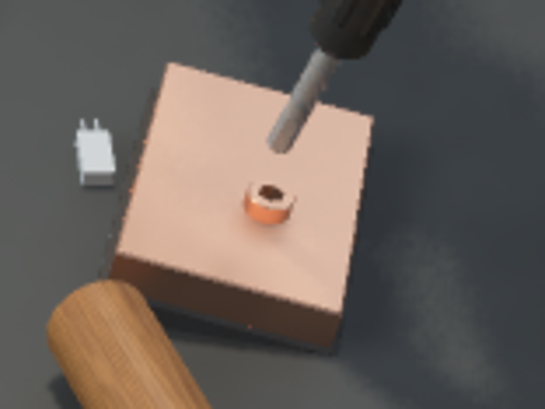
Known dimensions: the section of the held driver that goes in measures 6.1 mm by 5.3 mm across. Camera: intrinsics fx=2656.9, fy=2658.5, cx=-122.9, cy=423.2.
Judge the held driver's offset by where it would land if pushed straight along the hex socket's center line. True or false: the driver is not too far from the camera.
True
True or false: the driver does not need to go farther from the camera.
False
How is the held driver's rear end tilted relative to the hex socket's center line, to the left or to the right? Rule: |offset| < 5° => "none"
Right
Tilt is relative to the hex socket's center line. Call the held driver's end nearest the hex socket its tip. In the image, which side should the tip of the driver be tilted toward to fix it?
Right
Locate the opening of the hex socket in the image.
x=271, y=193
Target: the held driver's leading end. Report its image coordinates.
x=277, y=146
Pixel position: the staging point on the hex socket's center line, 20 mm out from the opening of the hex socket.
x=293, y=126
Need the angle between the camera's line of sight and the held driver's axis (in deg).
56
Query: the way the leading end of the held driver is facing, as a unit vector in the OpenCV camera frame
[-0.31, 0.66, 0.68]
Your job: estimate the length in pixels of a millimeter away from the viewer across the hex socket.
2.5
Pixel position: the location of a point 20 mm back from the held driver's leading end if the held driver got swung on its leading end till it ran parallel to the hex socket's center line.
x=300, y=77
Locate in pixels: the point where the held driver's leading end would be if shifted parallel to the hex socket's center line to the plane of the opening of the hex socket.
x=259, y=199
